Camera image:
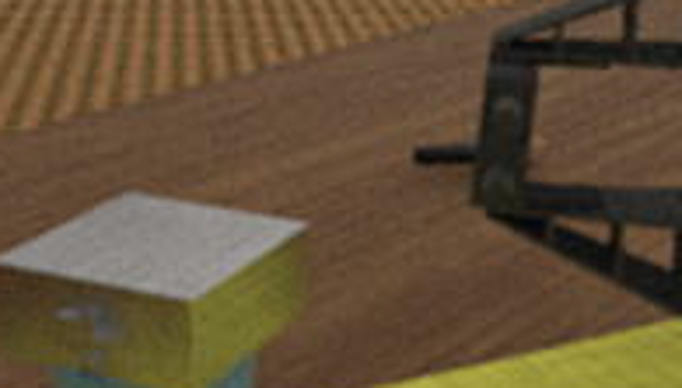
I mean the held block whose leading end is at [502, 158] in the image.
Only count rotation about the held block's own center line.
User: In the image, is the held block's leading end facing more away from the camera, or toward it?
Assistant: Toward
